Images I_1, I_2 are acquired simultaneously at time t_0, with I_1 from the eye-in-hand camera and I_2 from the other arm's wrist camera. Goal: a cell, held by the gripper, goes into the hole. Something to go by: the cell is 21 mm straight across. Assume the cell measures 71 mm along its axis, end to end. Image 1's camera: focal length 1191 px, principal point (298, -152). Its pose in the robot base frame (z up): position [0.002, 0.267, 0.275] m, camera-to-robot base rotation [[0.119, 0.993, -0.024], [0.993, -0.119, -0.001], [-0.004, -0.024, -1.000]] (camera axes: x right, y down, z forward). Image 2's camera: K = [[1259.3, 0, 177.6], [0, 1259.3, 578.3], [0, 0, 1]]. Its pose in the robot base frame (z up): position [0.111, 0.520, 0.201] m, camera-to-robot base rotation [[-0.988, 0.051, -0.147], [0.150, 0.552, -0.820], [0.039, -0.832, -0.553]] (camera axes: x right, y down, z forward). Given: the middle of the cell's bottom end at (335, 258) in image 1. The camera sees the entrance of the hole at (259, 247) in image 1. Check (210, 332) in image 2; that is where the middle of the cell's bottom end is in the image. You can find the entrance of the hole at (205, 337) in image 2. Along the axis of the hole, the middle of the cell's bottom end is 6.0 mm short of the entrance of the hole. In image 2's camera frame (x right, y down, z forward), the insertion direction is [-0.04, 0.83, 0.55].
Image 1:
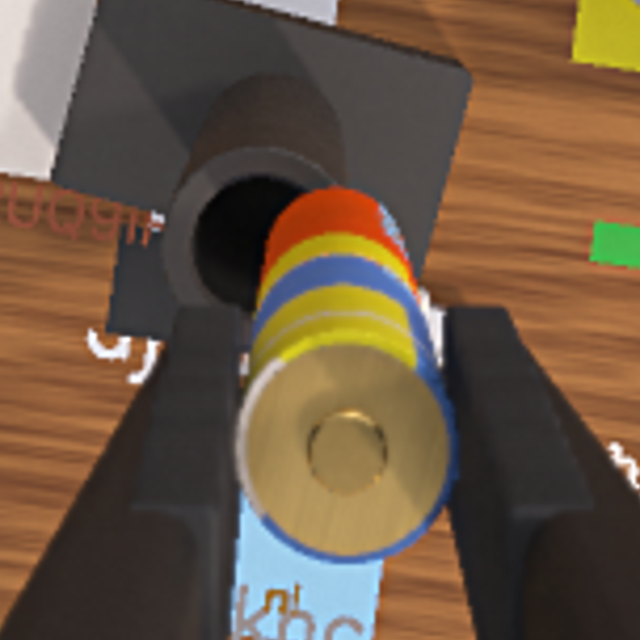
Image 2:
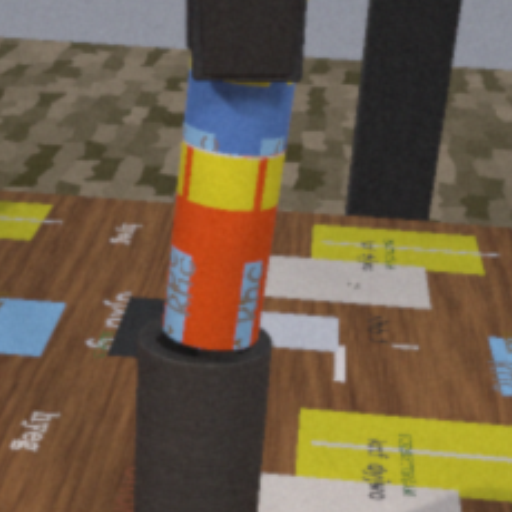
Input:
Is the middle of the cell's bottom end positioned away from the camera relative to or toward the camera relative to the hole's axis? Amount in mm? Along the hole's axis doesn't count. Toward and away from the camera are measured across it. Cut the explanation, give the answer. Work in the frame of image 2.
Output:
toward, 11.7 mm

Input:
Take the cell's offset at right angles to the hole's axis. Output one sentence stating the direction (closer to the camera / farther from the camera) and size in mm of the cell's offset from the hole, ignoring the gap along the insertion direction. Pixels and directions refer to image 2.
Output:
The cell is 11.7 mm closer to the camera.

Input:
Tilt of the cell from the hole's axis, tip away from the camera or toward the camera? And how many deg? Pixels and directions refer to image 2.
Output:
toward, 1°

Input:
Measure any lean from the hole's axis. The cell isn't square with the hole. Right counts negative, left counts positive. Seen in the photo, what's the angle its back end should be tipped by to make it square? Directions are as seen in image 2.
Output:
4°

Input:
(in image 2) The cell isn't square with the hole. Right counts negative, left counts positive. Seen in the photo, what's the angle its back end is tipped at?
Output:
-4°

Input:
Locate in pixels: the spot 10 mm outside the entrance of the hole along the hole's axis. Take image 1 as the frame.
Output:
(257, 268)

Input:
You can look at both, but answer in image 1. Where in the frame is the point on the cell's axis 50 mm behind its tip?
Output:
(342, 373)

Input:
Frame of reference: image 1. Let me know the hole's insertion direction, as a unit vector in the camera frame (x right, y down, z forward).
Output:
[0.00, 0.02, 1.00]

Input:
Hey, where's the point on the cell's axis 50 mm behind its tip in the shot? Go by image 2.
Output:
(240, 94)

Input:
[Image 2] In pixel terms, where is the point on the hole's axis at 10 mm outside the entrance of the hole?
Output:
(207, 295)

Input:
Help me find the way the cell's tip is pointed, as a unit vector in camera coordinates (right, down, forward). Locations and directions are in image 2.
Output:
[-0.10, 0.84, 0.54]

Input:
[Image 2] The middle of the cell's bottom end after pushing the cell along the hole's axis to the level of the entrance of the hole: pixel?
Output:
(208, 358)

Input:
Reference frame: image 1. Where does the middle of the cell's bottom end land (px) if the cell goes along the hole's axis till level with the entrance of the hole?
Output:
(334, 245)

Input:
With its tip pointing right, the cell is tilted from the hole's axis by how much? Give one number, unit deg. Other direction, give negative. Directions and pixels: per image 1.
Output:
1
